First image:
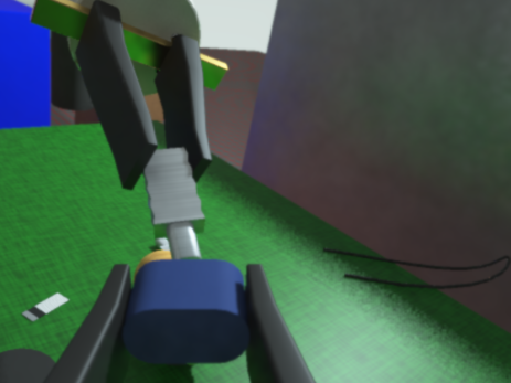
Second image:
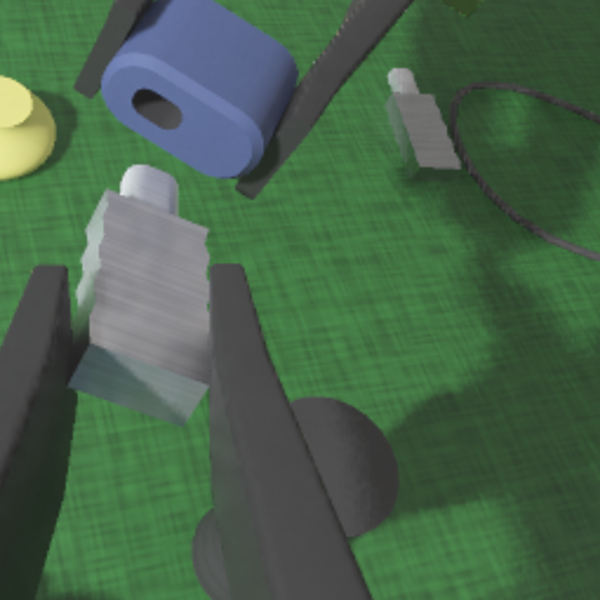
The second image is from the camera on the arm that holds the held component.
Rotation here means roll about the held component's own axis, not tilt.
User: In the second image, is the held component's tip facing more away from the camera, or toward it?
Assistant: away

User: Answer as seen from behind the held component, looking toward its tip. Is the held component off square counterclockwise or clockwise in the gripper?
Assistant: clockwise

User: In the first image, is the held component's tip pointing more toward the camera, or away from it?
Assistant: toward

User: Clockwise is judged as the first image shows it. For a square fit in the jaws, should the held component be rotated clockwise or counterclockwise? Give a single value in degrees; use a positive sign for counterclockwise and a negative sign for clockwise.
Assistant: -25

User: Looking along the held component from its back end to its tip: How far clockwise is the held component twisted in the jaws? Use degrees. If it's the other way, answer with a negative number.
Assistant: 25
